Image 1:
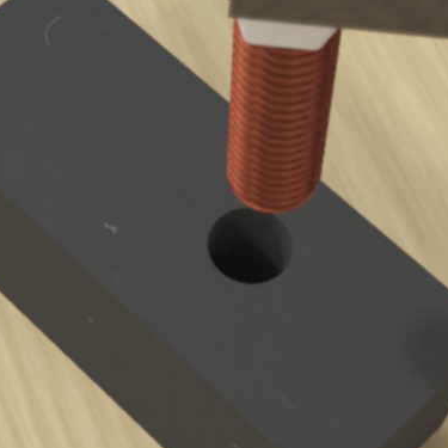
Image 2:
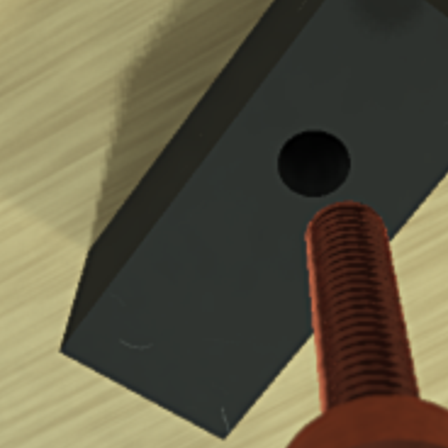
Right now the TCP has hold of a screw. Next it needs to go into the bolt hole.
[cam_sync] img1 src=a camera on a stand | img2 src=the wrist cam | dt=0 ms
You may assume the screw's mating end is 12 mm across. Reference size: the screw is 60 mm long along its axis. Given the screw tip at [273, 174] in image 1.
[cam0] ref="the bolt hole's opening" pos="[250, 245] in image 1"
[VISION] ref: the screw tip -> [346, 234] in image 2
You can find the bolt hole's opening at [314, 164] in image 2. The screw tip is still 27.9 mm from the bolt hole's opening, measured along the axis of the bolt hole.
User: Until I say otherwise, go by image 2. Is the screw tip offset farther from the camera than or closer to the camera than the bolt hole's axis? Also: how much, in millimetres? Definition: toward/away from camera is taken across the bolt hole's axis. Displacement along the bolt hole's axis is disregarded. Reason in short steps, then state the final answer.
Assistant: Image 2: tip at [346, 234], bolt hole at [314, 164]
Image 1: tip at [273, 174], bolt hole at [250, 245]
Let g be the gap along the axis, d the offset away from image 2's camera, and s the offset to the right in image 2
s ≈ 3.5 mm
In image 2 it looks 10.7 mm out along the axis: 0.39 g + 0.92 d - 0.02 s = 10.7
In image 1 it looks 9.5 mm out along the axis: 0.45 g - 0.19 d - 0.87 s = 9.5
Solving: g = 27.8 mm, d = -0.1 mm
Final answer: 0.1 mm closer
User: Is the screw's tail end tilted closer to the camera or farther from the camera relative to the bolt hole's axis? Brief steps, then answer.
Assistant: Tip at [346, 234]
30 mm back along its center line: [364, 356]
If it were straight, that would be at [362, 342]
The difference has a component of 14.5 px farther from the camera
At about 6.88 px/mm, that's 14.5 / 6.88 = 2.1 mm
Its tail end leans asin(2.1 / 30) = 4° that way, so its tip points closer to the camera
Final answer: Farther
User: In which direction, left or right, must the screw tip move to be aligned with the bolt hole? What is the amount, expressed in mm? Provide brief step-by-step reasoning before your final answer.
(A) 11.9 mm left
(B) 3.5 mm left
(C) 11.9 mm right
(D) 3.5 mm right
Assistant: Tip at [346, 234], bolt hole at [314, 164]
Gap along the axis ≈ 27.9 mm
Pushed straight in, it lands at [335, 161]
Its miss has a component of 21.2 px right
Scale that way ≈ 6.0 px/mm
Offset = 21.2 / 6.0 = 3.5 mm
Final answer: B
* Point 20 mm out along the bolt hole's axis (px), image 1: [265, 179]
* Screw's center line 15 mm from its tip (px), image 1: [279, 113]
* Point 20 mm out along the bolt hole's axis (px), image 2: [319, 215]
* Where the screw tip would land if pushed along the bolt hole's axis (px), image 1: [250, 267]
